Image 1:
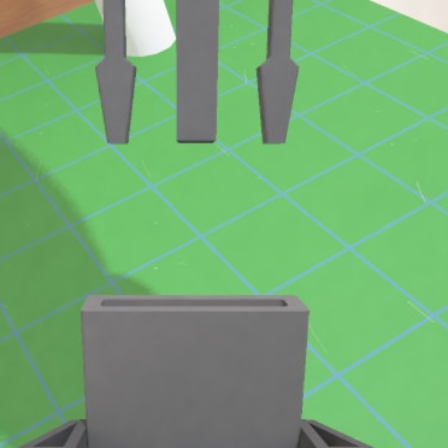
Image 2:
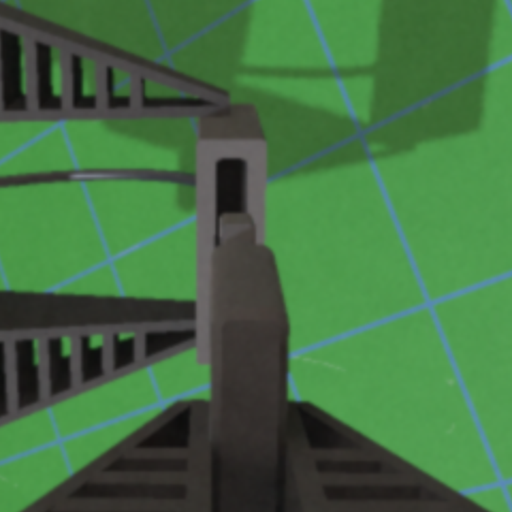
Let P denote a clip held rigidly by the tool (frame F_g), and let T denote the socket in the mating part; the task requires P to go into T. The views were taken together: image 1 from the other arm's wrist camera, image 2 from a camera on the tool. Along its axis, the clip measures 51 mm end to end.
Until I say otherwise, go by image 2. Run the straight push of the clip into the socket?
Yes. It's lined up and straight, so push it straight in.
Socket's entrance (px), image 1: (193, 302)
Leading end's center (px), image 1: (195, 143)
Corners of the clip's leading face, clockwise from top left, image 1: (106, 143), (285, 143), (280, 143), (109, 143)
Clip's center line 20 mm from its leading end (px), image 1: (197, 17)
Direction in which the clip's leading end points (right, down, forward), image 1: [0.00, 0.96, 0.29]
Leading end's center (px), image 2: (234, 313)
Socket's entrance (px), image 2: (230, 256)
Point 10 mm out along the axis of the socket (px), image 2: (231, 273)
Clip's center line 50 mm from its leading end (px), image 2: (247, 484)
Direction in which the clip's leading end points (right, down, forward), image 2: [0.01, -0.27, 0.96]
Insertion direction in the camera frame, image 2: [0.01, -0.27, 0.96]
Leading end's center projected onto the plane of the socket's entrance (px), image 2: (230, 256)
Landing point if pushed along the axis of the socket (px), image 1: (193, 302)
